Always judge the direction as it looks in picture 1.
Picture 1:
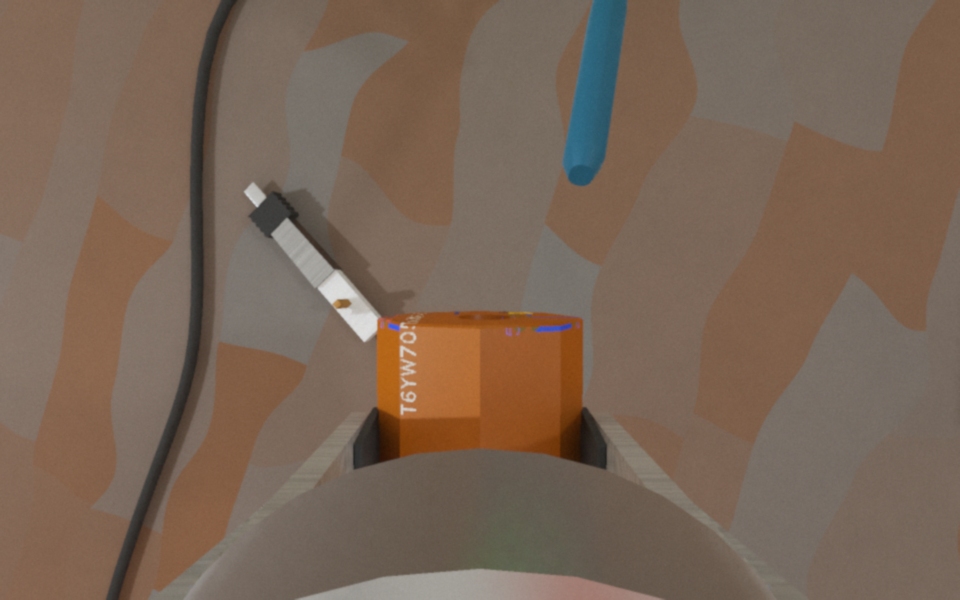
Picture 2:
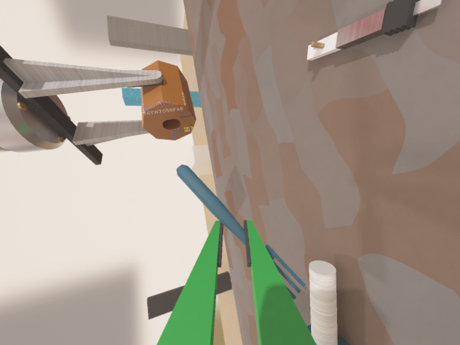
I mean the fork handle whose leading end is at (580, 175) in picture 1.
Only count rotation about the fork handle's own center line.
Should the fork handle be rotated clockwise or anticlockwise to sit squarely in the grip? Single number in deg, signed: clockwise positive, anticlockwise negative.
10

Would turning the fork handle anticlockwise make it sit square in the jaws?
No
